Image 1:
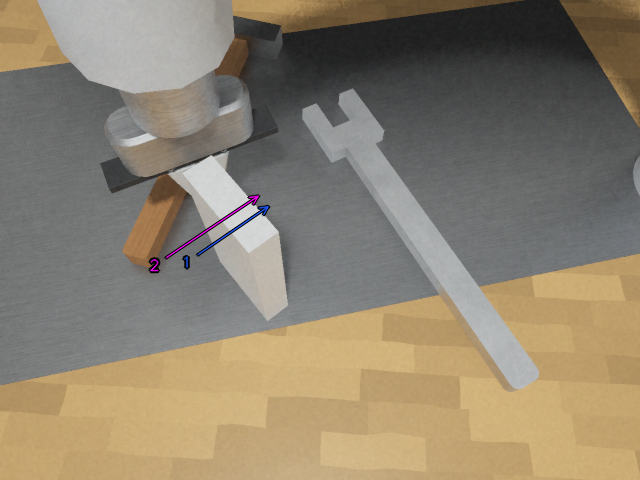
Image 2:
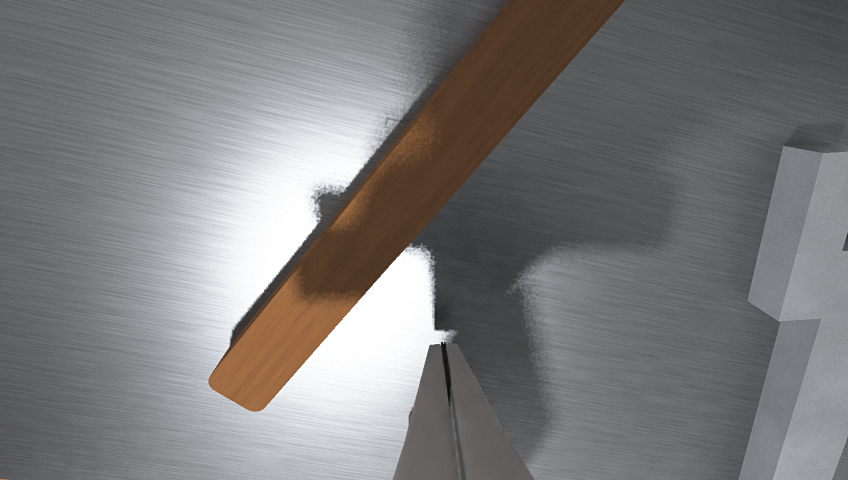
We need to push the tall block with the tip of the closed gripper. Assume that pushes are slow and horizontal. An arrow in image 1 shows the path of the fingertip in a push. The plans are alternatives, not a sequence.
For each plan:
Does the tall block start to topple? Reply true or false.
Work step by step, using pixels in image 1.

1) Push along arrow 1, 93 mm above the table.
Center of mass: (243, 249)
Path: (197, 254) to (268, 206)
The push is 93 mm up, and the edge of the base is 10 mm past the center of mass.
Tipping takes table friction over about 0.1, and most tables have more.
Answer: true

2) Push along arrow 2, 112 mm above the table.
Center of mass: (243, 249)
Path: (166, 257) to (257, 196)
The push is 112 mm up, and the edge of the base is 10 mm past the center of mass.
Tipping takes table friction over about 0.1, and most tables have more.
Answer: true
